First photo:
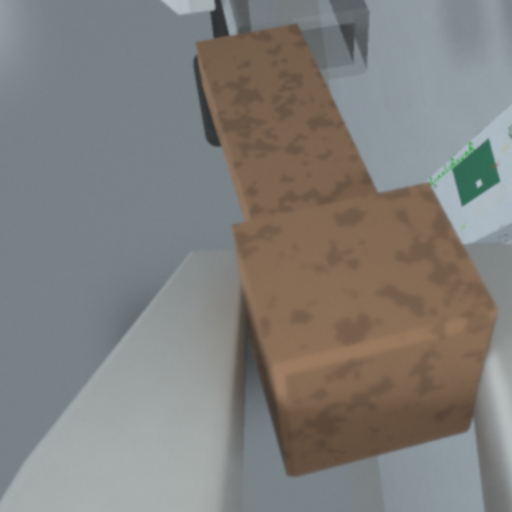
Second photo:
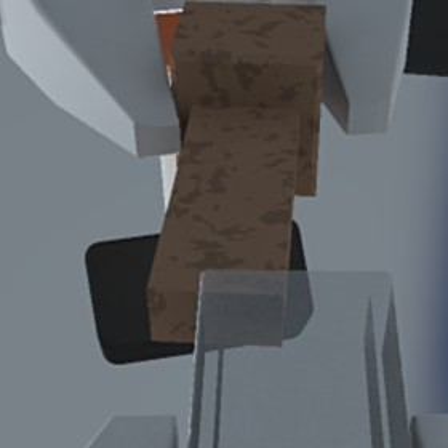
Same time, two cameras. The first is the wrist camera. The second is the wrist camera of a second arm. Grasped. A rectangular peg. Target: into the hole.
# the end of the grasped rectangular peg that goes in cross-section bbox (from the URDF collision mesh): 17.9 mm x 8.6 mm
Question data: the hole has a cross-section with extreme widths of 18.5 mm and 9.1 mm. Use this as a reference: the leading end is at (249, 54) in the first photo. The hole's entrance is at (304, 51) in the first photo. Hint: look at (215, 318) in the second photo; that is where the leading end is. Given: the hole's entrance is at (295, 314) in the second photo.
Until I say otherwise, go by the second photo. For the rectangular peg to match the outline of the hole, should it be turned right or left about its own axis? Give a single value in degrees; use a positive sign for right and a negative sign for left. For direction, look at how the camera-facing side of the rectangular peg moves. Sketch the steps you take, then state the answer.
Across its leading end, its midline runs from (149, 315) to (282, 321)
Matched to the hole, that would run from (149, 315) to (282, 321)
So it's rolled about 0°
Final answer: 0
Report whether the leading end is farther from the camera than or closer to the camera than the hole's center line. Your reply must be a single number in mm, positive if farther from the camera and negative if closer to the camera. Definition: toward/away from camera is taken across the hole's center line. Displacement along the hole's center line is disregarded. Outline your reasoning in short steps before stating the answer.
Leading end at (215, 318), hole at (295, 314)
Gap along the axis ≈ 2.7 mm
Pushed straight in, it lands at (214, 332)
Its miss has a component of 20.1 px farther from the camera
Scale that way ≈ 5.73 px/mm
Offset = 20.1 / 5.73 = 3.5 mm
Final answer: +3.5
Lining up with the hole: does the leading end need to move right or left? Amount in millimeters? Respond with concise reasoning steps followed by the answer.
Leading end at (215, 318), hole at (295, 314)
Gap along the axis ≈ 2.7 mm
Pushed straight in, it lands at (214, 332)
Its miss has a component of 79.6 px left
Scale that way ≈ 7.66 px/mm
Offset = 79.6 / 7.66 = 10.4 mm
Final answer: Right, 10.4 mm
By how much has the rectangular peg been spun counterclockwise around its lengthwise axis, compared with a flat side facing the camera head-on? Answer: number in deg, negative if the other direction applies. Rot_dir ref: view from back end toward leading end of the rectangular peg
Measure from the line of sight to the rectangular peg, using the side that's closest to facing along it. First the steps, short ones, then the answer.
Across its leading end, its midline runs from (149, 315) to (282, 321)
Square to the camera, that would run from (149, 307) to (281, 330)
So it's rolled about 9° clockwise
Final answer: -9
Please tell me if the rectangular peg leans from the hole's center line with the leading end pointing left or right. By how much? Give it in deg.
Left, 3°
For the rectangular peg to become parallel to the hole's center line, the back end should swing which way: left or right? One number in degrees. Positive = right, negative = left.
-3
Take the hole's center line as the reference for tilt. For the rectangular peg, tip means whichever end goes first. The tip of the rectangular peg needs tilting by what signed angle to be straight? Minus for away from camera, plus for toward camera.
-4°
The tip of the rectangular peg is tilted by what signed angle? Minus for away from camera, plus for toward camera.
+4°
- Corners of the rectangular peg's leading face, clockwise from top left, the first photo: (195, 42), (297, 23), (299, 66), (202, 84)
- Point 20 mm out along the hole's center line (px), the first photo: (329, 125)
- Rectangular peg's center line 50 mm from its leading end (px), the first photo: (327, 256)
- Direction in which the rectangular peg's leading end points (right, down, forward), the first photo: [-0.26, -0.75, 0.61]
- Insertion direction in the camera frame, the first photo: [-0.21, -0.80, 0.55]
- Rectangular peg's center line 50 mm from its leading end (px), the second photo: (245, 136)
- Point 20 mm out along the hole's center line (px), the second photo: (293, 219)
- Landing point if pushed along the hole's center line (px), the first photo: (246, 45)
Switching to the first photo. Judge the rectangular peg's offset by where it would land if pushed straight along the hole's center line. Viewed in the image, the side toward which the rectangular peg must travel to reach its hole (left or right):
Right
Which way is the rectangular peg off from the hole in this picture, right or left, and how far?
Left, 9.7 mm
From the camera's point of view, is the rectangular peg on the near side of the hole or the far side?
The near side.
